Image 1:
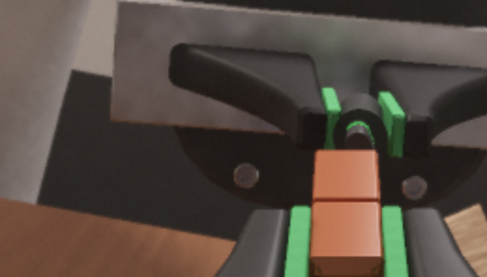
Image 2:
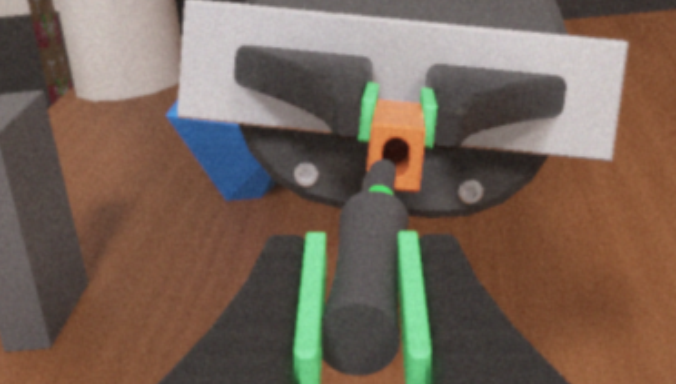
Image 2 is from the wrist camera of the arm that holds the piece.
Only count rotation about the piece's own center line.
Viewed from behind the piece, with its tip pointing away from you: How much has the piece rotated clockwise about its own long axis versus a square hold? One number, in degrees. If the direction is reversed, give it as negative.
27
